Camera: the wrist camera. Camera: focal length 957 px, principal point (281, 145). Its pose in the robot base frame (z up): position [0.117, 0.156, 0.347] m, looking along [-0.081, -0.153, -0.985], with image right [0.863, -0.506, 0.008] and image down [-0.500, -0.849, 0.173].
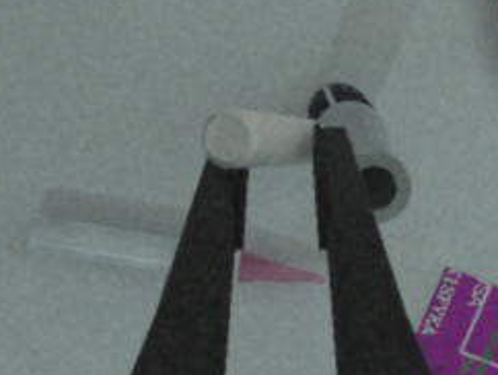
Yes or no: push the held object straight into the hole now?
No. Tilt the held object's tail end 16° to the right and 10° toward the bottom of the picture, pivoting on its tip. Shift the held object 5.1 mm to the right and 10.6 mm toward the bottom of the picture. Then slide it straight in.
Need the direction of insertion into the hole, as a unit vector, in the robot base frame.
[0.00, 0.00, -1.00]
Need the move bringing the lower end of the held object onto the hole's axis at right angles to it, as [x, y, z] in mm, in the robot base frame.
[-1.0, -11.7, 0.0]
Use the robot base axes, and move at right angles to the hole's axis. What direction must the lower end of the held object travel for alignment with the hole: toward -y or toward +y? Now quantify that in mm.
-y, 11.7 mm
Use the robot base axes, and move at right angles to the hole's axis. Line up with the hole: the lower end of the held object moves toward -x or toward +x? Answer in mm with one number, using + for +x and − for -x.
-1.0
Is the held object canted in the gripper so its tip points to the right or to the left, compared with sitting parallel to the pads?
Right
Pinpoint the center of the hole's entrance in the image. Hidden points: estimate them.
(374, 188)
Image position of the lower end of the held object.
(353, 145)
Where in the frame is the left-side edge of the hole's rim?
(351, 188)
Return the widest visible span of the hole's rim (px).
46 px
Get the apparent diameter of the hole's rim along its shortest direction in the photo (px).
45 px
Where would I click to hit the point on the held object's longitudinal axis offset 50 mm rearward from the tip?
(299, 142)
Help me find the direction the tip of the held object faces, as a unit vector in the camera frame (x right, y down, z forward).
[0.27, 0.01, 0.96]
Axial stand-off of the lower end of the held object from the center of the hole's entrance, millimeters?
Can't tell exactly when looking along the axis: about 0 to 12 mm. A side view would settle it.
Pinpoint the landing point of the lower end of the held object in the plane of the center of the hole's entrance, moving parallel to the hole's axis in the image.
(353, 144)
